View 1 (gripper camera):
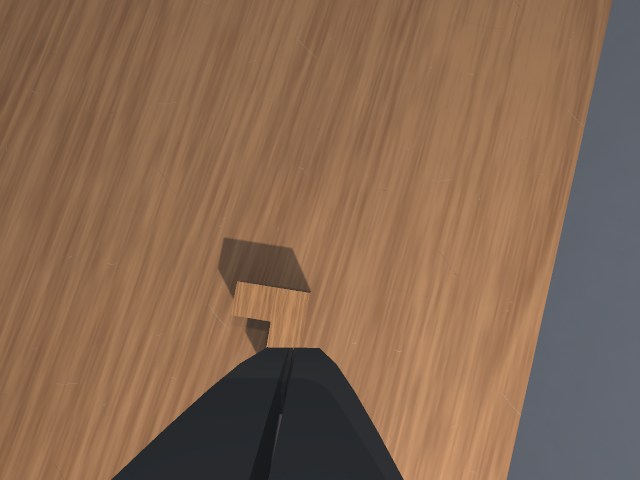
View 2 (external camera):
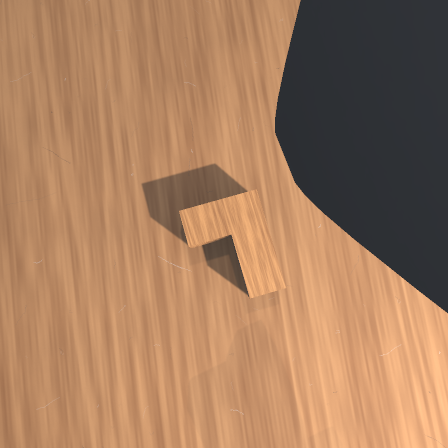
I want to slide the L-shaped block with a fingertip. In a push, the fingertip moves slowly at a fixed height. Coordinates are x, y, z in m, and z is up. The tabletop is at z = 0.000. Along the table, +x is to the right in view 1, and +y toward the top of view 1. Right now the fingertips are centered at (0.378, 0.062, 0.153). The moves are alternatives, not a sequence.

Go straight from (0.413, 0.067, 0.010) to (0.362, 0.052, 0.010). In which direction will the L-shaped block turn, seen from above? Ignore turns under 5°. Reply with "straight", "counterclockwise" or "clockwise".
straight

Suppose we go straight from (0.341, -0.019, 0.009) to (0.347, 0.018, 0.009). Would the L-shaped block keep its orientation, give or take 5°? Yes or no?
Yes

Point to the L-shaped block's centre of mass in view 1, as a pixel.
(278, 323)
